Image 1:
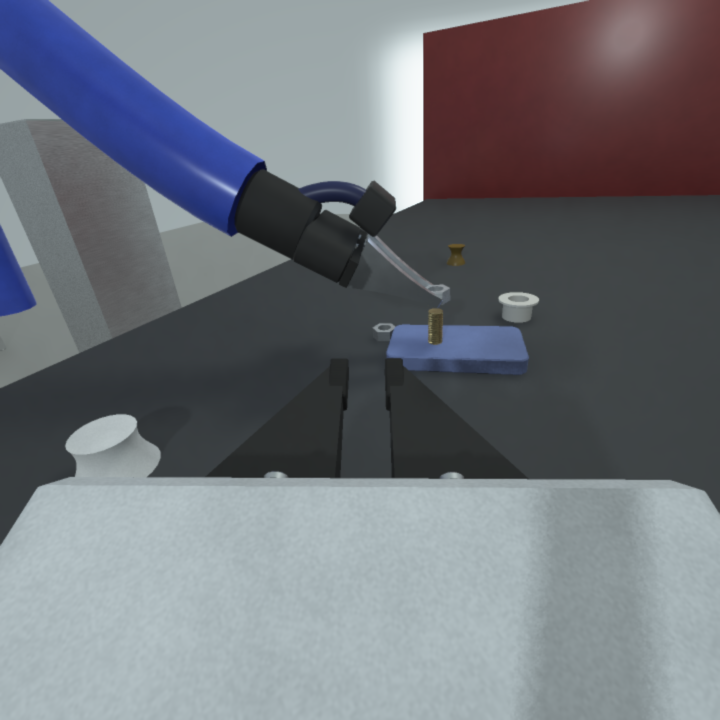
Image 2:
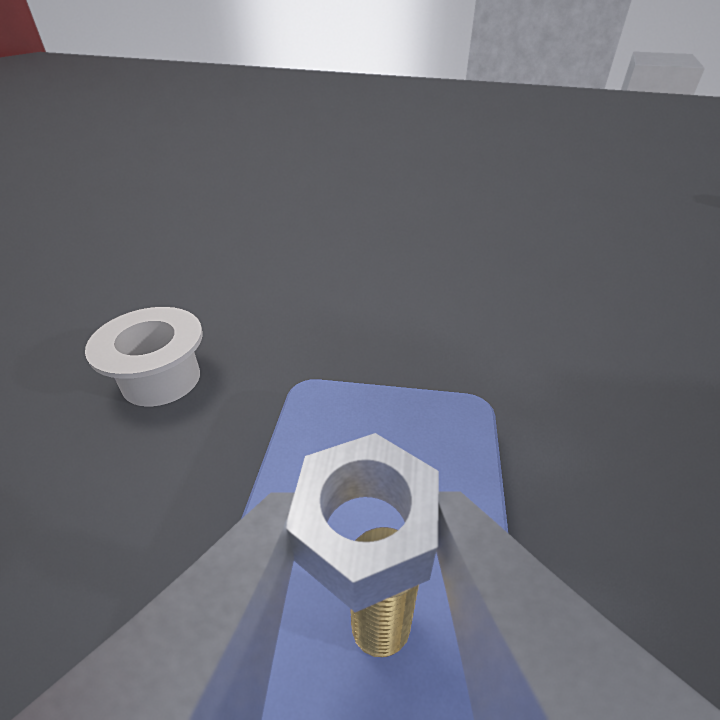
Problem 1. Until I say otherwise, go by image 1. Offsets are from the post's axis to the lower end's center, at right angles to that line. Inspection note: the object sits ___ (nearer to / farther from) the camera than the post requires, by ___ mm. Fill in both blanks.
Farther from, 3 mm
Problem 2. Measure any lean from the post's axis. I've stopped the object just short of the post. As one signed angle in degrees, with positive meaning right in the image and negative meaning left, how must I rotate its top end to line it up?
2.2°
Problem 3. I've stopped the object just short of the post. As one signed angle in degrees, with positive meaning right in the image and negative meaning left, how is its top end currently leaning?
-2.2°
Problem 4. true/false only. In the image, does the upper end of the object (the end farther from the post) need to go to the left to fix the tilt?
false
